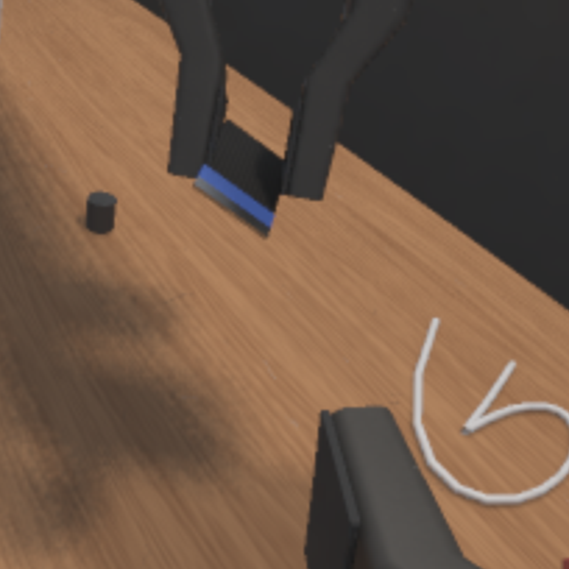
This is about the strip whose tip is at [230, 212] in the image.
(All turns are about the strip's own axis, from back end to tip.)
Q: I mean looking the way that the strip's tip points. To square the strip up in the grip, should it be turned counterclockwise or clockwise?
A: Clockwise
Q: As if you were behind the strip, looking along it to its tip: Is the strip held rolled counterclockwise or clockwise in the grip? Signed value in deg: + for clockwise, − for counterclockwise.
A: -27
